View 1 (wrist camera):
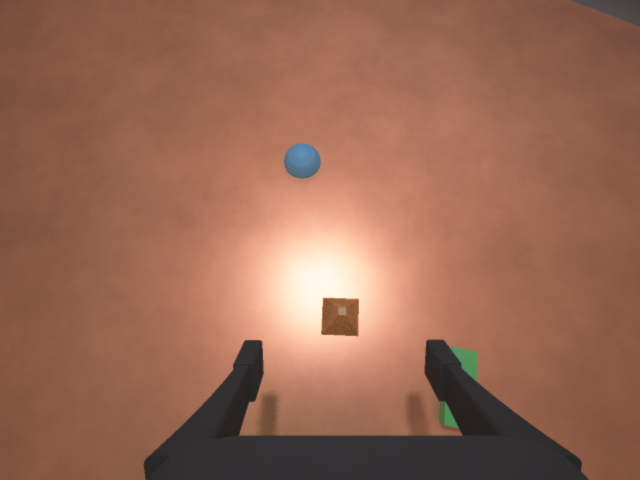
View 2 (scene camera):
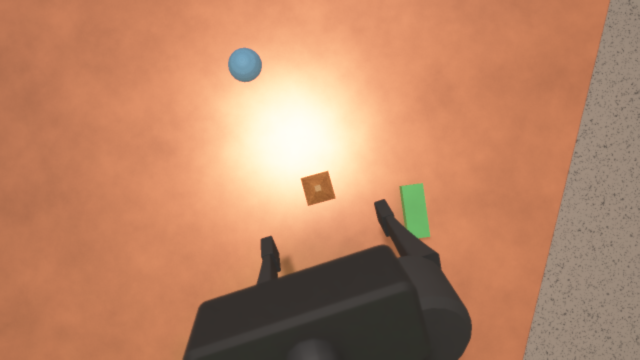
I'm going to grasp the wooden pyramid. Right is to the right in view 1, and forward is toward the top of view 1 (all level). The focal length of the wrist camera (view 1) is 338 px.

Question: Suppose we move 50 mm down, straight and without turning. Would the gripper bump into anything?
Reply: No

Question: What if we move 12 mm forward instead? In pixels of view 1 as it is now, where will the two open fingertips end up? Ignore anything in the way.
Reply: [264, 333] and [422, 332]

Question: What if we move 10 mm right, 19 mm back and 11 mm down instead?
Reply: [283, 395] and [441, 395]

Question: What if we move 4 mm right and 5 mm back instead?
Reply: [270, 368] and [434, 368]

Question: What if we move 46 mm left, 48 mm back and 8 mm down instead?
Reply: [164, 464] and [333, 464]
